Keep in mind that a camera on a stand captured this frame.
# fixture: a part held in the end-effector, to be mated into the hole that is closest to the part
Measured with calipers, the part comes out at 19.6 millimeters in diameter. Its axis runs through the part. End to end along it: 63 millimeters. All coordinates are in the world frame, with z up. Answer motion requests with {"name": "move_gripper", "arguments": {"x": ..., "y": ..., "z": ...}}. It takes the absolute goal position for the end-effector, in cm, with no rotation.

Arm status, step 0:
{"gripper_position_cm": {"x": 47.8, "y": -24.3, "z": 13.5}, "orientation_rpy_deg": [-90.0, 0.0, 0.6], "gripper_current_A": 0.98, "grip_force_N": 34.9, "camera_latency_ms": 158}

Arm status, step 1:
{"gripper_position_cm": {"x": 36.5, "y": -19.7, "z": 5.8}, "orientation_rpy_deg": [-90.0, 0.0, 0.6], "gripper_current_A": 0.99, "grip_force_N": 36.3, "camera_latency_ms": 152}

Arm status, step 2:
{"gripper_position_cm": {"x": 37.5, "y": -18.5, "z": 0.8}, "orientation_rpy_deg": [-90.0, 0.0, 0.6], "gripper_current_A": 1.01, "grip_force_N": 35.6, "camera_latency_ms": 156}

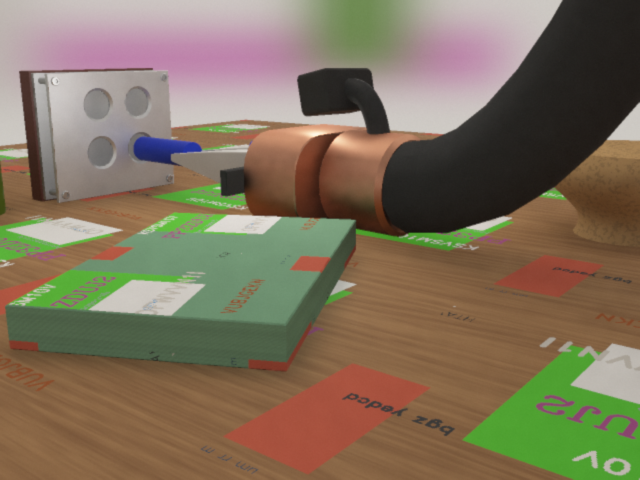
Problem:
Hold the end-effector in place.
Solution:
{"name": "move_gripper", "arguments": {"x": 37.5, "y": -18.5, "z": 0.8}}
